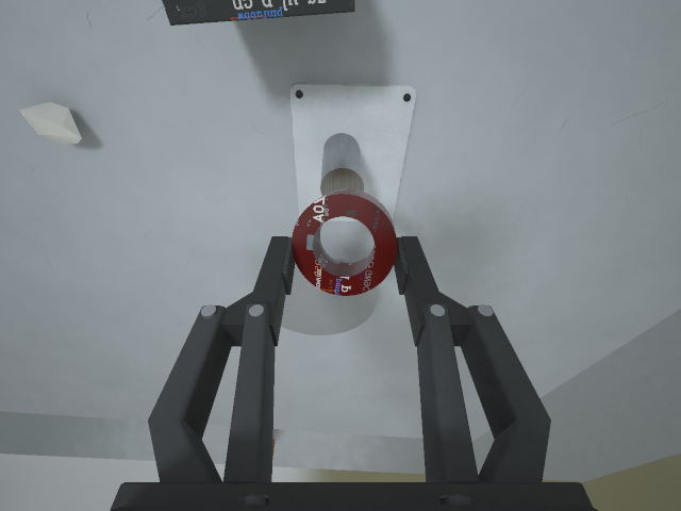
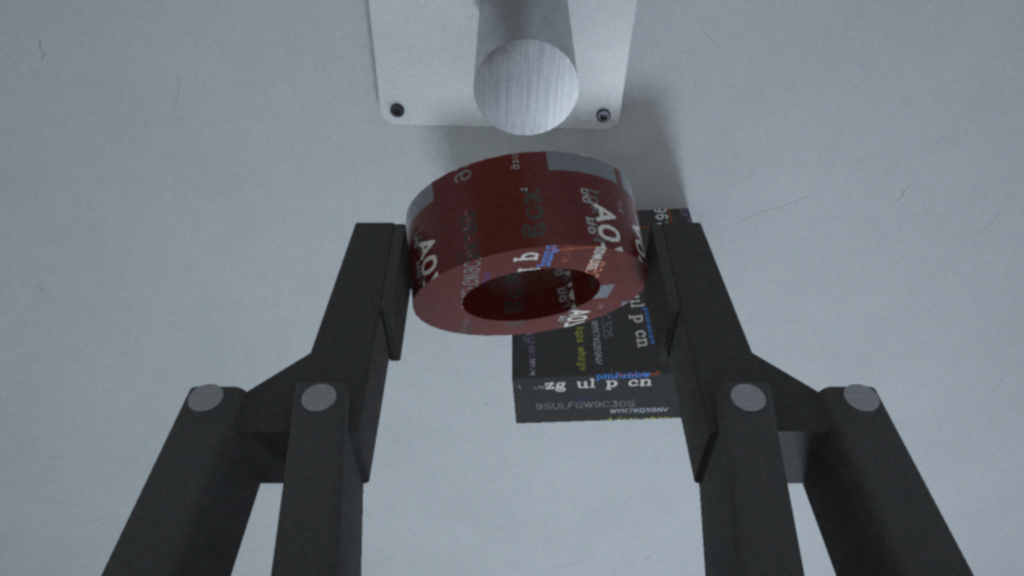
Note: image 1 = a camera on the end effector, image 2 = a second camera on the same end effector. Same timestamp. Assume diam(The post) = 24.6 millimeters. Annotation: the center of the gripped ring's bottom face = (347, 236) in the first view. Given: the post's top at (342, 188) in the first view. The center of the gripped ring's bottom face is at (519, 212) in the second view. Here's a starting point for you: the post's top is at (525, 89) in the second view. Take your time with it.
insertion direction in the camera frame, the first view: [0.00, -0.70, 0.72]
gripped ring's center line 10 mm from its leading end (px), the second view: (526, 260)
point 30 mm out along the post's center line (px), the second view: (528, 163)
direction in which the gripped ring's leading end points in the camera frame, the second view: [-0.13, -0.92, 0.37]
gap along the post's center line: 45 mm
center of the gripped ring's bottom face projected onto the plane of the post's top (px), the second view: (517, 94)
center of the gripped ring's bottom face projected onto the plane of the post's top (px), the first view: (345, 186)

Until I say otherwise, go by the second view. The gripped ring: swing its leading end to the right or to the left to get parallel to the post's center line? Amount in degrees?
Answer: right, 6.6°

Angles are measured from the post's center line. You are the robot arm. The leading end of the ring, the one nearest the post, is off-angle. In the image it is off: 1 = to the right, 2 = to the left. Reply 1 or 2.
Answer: 2

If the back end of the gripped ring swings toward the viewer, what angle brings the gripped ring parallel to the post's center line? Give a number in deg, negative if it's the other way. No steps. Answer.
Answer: 24.4

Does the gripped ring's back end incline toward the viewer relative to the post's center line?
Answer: no

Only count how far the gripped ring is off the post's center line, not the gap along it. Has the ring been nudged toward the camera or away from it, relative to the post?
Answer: Away from it

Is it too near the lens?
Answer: No

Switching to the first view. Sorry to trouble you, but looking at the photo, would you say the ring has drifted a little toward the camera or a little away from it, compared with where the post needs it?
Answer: toward

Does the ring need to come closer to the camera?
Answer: No.
